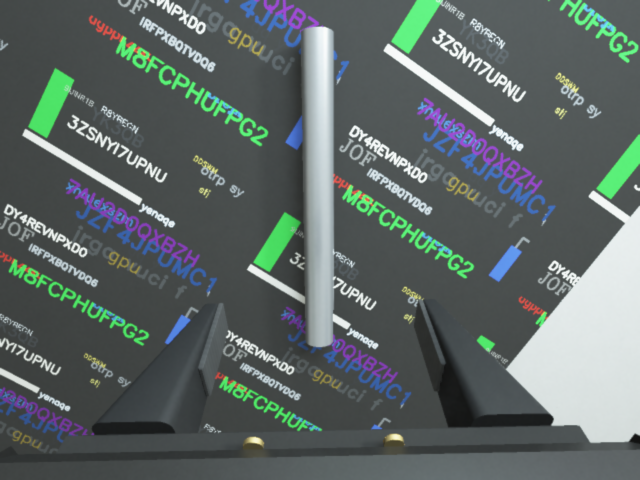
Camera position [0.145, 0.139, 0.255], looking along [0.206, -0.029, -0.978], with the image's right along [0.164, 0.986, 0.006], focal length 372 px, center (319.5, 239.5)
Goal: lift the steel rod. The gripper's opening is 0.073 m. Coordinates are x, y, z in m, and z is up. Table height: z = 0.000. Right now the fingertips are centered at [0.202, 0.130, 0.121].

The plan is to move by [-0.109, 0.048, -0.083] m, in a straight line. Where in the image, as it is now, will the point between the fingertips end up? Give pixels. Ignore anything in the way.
[375, 52]

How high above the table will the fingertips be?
0.038 m

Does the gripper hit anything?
No.

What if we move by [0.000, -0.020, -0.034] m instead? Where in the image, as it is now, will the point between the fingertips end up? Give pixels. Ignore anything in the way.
[279, 292]

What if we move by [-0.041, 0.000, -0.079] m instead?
[307, 191]

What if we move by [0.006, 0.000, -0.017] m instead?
[322, 310]

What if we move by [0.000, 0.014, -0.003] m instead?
[357, 305]

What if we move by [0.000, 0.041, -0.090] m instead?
[384, 245]

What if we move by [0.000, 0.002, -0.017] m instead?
[326, 297]

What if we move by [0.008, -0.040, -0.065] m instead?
[252, 292]

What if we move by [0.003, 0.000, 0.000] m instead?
[322, 322]
